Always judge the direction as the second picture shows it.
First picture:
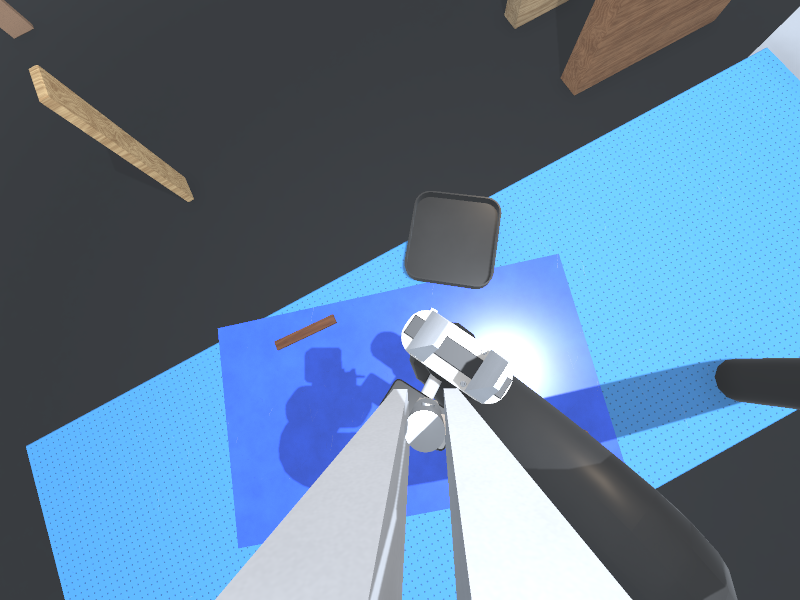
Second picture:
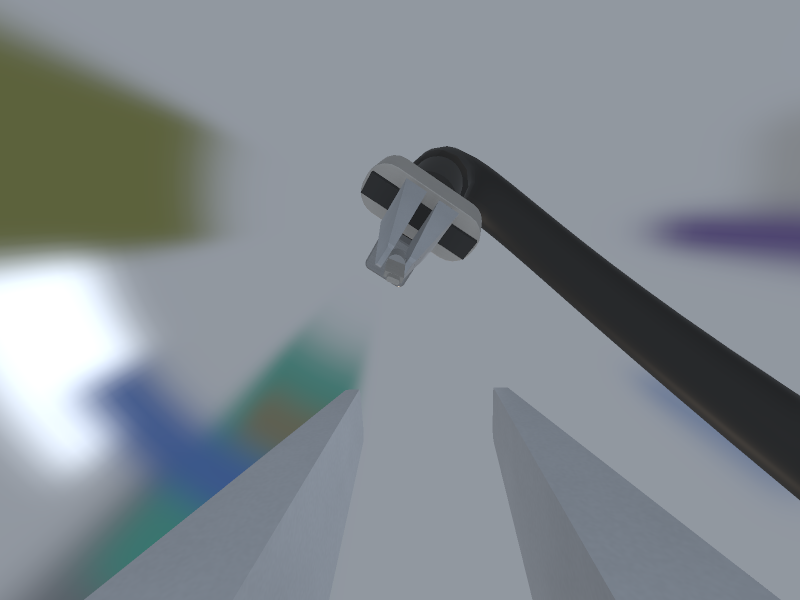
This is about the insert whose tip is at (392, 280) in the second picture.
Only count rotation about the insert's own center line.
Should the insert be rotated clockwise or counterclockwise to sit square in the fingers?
clockwise
